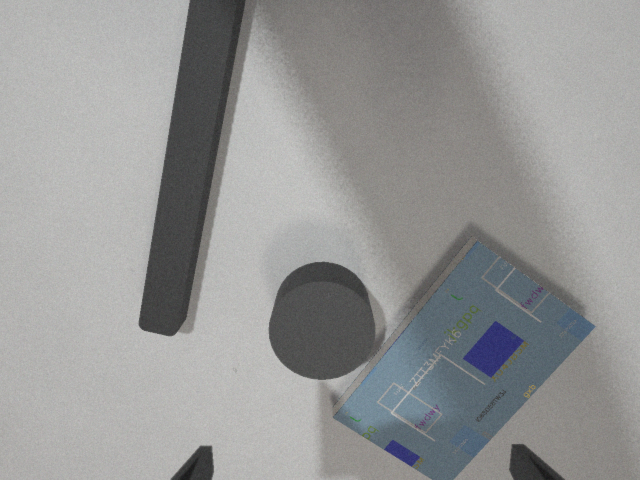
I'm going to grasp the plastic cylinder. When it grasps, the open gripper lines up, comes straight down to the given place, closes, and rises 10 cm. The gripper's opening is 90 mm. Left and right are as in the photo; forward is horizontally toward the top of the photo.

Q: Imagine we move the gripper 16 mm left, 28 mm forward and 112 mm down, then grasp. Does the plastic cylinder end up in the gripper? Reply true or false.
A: false

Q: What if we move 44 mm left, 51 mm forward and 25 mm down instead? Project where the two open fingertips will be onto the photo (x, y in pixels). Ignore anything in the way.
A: (88, 271) and (363, 269)

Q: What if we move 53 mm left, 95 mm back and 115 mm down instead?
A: (177, 458) and (329, 457)
